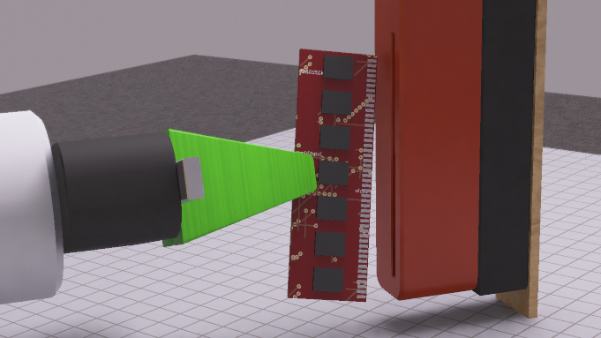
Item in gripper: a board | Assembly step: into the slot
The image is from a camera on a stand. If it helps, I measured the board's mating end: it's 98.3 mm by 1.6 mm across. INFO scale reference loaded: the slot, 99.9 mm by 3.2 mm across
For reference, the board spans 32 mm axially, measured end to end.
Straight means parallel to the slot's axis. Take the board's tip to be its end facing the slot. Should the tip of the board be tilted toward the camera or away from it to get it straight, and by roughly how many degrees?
Away from the camera, 5°

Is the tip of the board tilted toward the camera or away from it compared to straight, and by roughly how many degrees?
Toward the camera, 5°

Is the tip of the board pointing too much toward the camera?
Yes

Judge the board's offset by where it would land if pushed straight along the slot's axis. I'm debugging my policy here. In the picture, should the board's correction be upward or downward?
Upward

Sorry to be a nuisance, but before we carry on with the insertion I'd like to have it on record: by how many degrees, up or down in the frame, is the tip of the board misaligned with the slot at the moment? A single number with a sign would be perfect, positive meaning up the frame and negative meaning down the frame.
-10°
